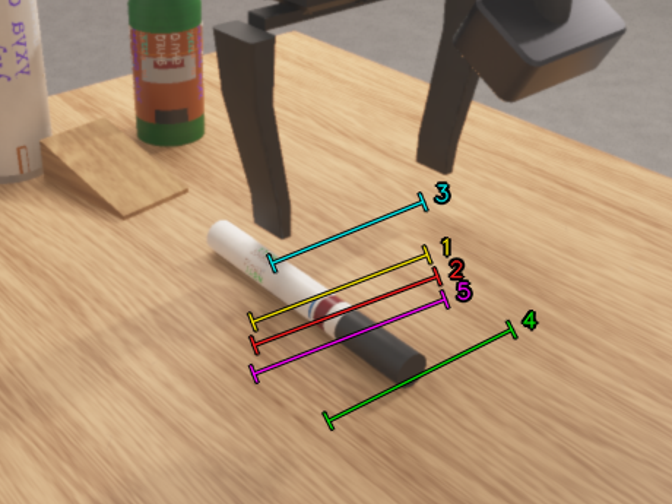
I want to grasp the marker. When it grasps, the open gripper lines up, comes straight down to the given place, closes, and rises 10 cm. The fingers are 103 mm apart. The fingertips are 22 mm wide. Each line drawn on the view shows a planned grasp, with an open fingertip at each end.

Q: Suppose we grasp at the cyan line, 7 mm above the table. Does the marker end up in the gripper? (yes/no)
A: no
